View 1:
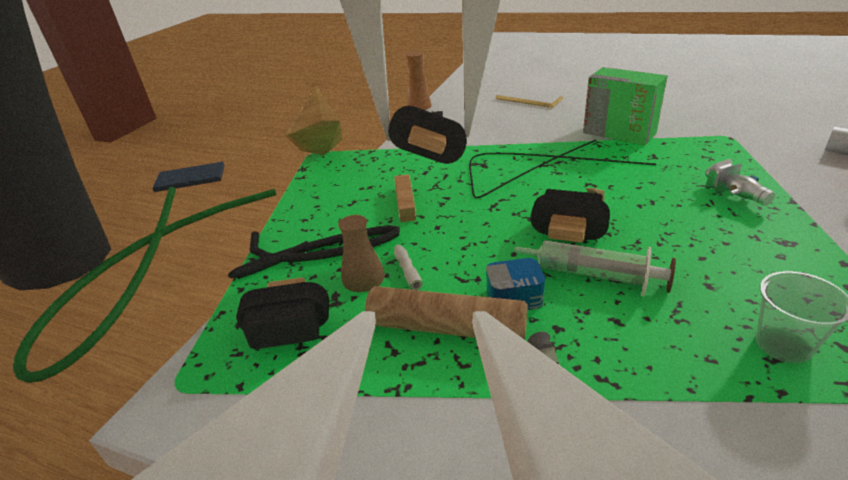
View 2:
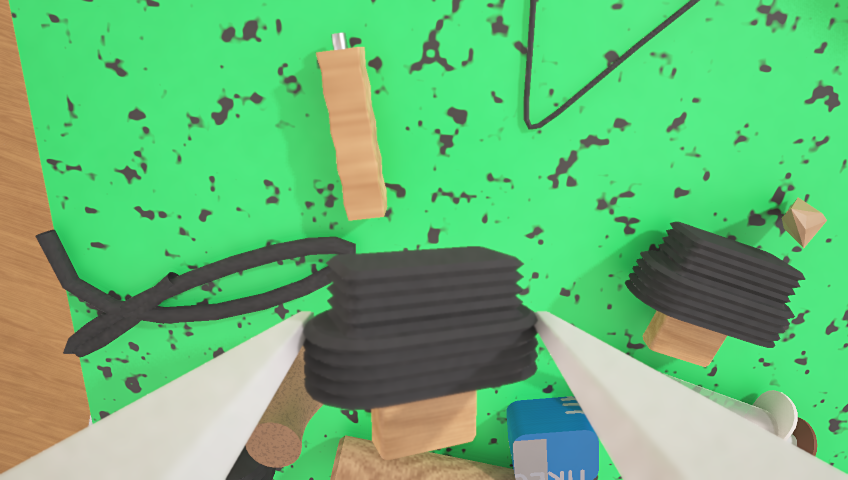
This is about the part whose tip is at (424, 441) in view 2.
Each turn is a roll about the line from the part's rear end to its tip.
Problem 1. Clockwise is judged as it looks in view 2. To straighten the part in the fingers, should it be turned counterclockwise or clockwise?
clockwise
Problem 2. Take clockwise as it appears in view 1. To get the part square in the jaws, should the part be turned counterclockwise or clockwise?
counterclockwise
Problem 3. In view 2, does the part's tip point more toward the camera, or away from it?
away
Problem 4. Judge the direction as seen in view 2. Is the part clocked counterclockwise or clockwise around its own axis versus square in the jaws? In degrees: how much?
22° counterclockwise
